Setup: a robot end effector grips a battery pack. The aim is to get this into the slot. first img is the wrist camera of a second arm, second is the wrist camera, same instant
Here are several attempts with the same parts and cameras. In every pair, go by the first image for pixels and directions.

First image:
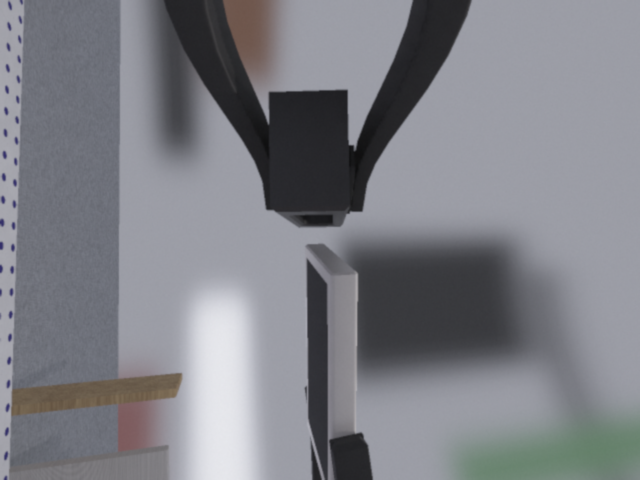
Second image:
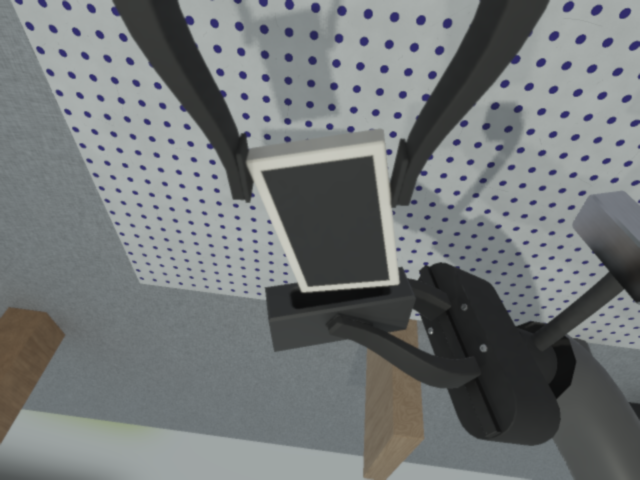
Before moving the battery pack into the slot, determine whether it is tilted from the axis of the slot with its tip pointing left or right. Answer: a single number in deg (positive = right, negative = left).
+1
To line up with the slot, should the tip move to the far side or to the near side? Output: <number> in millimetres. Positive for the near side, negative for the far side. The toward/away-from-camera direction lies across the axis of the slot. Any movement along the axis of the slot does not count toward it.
-3.4
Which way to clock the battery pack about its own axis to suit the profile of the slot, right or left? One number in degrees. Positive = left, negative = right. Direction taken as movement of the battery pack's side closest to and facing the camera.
+13
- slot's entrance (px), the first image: (315, 221)
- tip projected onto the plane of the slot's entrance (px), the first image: (326, 220)

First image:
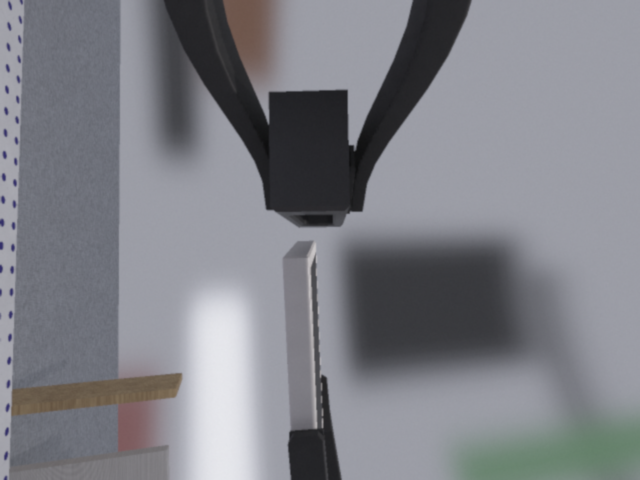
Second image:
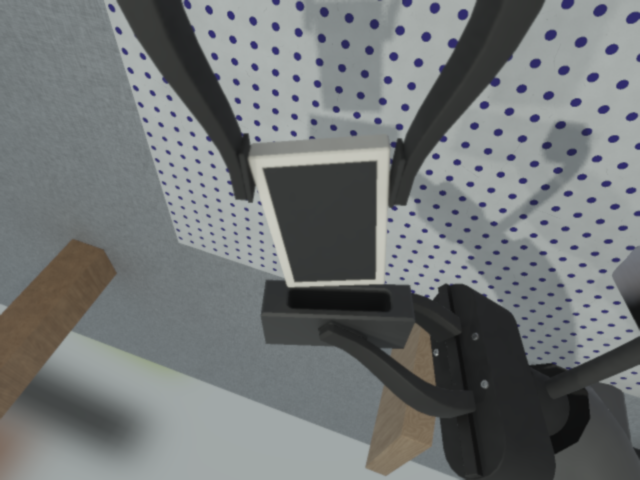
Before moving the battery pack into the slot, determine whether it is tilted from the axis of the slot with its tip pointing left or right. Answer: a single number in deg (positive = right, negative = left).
-1
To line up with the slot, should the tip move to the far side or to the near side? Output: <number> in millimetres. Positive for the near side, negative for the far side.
+3.2
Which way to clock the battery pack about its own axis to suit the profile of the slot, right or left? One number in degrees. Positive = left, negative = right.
0
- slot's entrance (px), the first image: (315, 221)
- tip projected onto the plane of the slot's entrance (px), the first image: (301, 222)

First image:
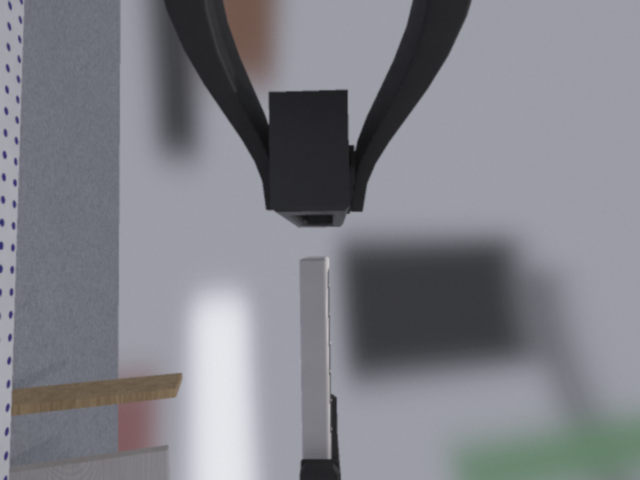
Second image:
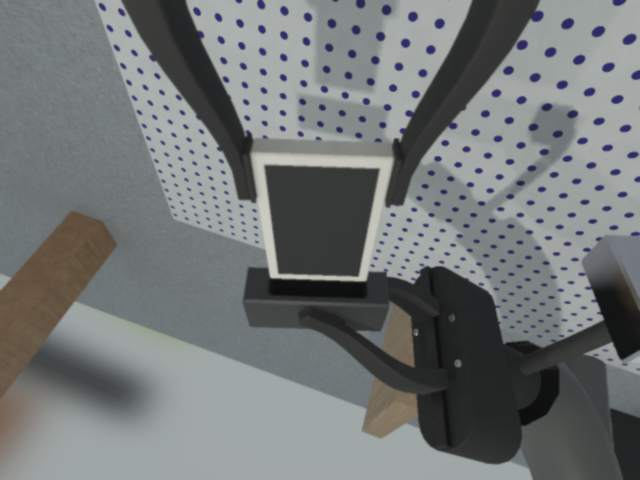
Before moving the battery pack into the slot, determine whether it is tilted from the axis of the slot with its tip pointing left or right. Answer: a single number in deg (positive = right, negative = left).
0
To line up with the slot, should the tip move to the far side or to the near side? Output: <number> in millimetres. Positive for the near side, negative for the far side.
0.0
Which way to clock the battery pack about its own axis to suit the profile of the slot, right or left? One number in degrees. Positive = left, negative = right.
0
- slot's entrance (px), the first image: (315, 221)
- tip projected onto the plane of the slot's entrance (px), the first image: (315, 221)

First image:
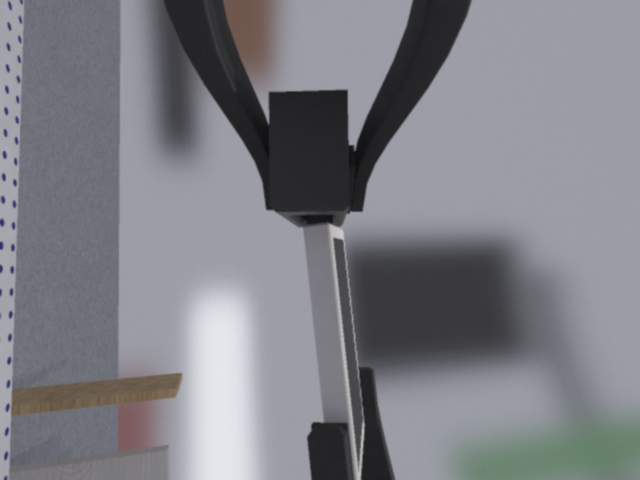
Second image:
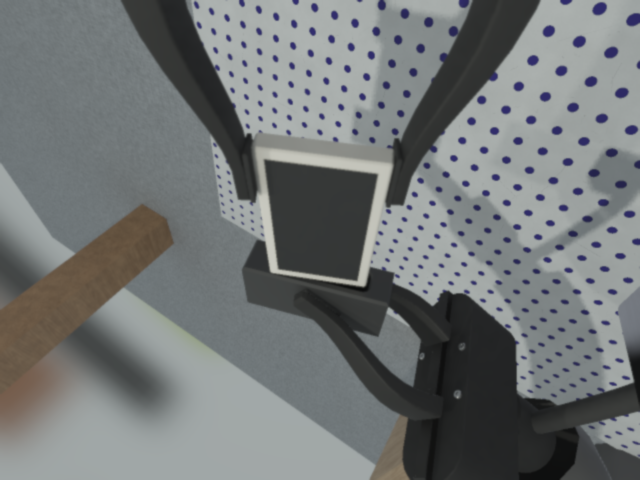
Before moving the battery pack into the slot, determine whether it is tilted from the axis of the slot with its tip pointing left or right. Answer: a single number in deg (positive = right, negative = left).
-5
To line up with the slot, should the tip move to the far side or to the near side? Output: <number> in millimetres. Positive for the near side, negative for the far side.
-0.1
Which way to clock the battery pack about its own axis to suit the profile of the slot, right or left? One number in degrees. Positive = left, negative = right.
-6
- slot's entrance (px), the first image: (315, 221)
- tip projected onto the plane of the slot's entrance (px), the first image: (325, 221)

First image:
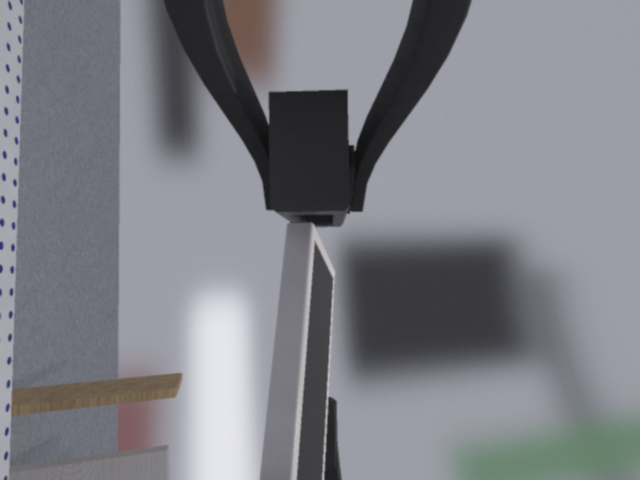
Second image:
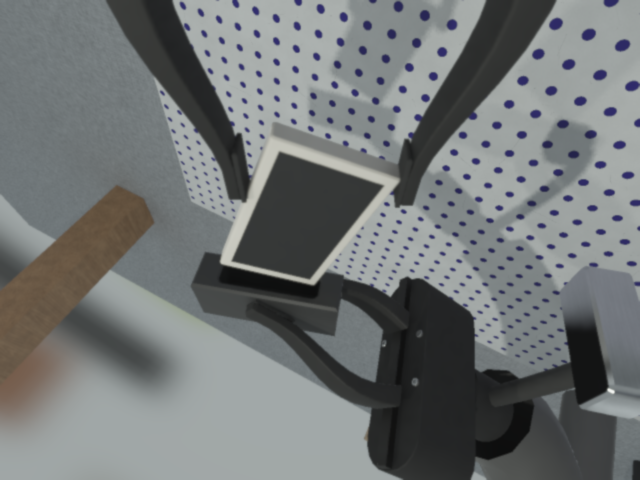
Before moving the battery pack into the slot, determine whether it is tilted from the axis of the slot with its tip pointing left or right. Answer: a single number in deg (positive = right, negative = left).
+5
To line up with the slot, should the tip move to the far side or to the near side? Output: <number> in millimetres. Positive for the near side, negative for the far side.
-0.9
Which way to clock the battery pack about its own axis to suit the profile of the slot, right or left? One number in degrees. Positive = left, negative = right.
-9
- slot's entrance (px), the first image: (315, 221)
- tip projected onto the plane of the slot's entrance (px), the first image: (313, 221)
